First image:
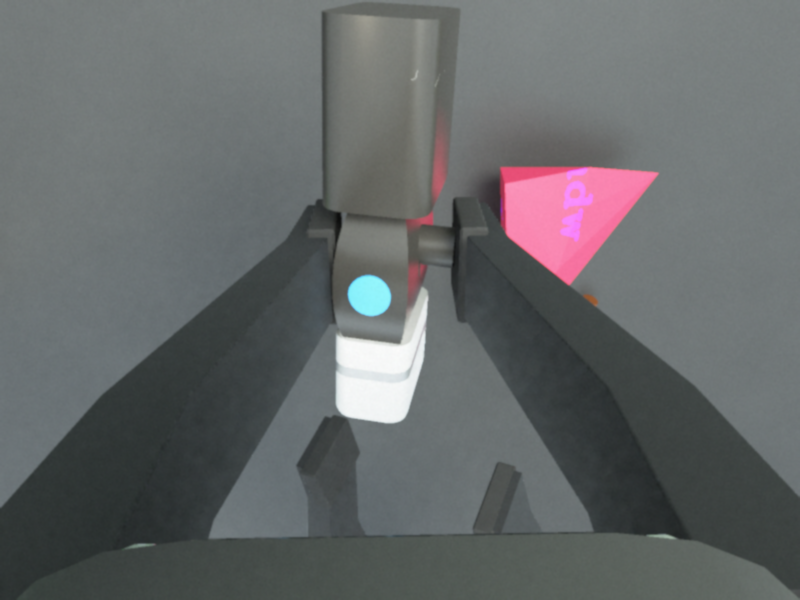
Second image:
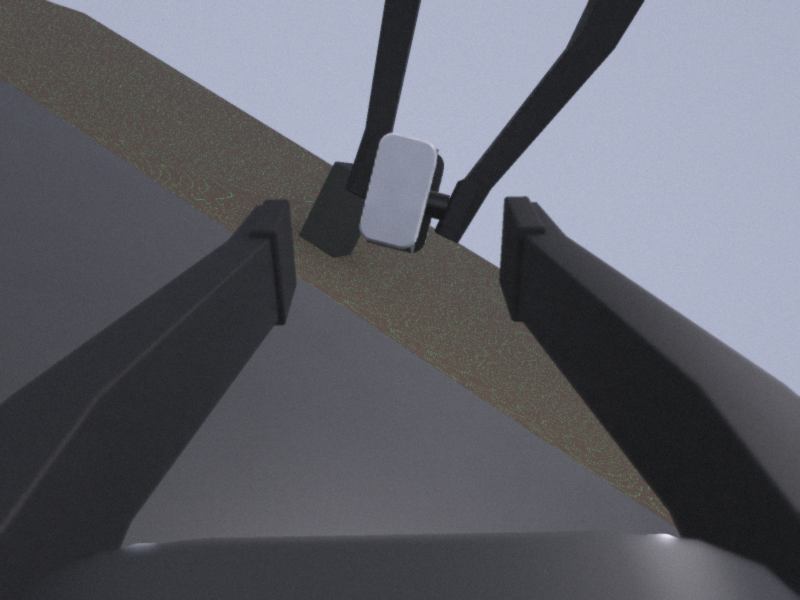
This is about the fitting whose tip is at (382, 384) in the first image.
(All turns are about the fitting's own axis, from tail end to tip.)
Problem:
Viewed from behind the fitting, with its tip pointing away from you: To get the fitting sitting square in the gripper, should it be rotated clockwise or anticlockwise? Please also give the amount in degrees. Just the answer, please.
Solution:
11° anticlockwise
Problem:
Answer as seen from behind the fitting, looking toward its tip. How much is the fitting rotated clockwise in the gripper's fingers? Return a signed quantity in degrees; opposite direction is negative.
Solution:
11
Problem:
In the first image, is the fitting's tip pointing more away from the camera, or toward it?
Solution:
away
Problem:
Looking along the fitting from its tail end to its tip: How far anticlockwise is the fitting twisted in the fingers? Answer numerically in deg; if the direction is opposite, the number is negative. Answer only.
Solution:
-11
